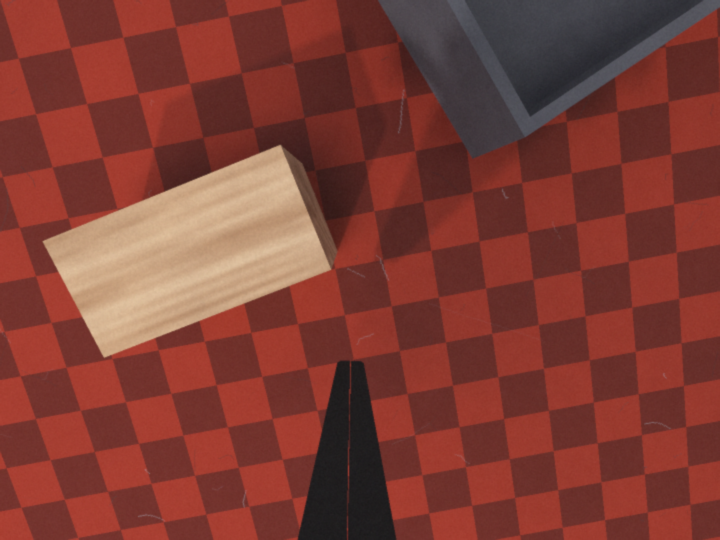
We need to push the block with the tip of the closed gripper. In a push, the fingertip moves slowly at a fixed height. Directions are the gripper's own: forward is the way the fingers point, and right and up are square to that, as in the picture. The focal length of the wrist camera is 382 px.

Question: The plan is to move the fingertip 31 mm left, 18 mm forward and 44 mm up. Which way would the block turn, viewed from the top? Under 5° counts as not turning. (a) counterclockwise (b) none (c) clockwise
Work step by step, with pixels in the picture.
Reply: The push goes from [350, 364] to [259, 229].
In the picture, it goes mostly up.
The center of mass is at [216, 247]. Projected to the push's height, it's at [206, 250].
The push's line passes right of the center of mass.
Pushing up, right of the center of mass, turns it counterclockwise.
Answer: a
